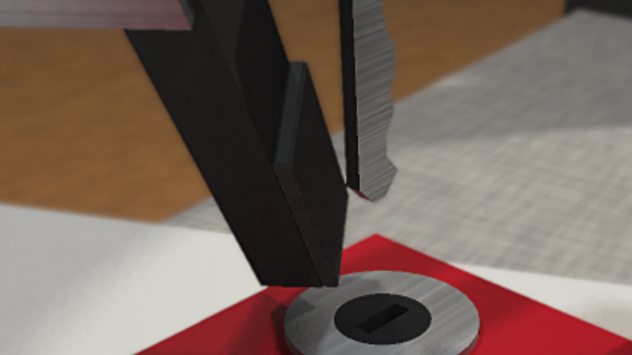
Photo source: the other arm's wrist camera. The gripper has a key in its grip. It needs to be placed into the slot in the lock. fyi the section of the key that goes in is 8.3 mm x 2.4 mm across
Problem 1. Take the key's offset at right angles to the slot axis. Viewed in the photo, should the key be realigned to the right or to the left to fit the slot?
Right
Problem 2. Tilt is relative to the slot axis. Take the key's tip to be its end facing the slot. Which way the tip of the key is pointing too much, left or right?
It points too much to the right.
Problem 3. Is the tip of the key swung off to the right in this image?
Yes.
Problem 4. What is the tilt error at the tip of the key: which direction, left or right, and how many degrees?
Right, 2°
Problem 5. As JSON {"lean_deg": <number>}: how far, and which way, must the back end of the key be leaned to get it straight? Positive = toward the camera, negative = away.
{"lean_deg": -2}
